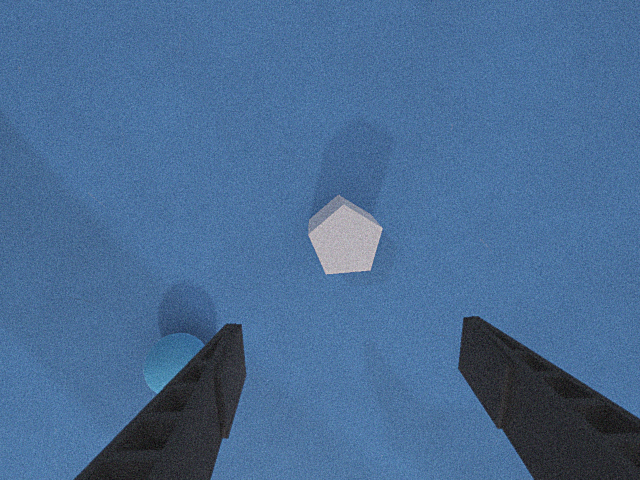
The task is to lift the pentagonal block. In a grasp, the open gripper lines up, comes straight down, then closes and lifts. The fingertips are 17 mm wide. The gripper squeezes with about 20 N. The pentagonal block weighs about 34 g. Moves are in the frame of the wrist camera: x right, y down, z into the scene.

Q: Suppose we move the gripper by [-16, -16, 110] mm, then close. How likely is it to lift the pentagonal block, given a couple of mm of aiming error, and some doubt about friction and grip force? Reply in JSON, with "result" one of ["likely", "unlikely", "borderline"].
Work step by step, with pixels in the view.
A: Open fingertips: [258, 264] and [359, 262]
Their height above the table: 14 mm
Way in: a finger hits the pentagonal block at [367, 262].
Answer: {"result": "unlikely"}
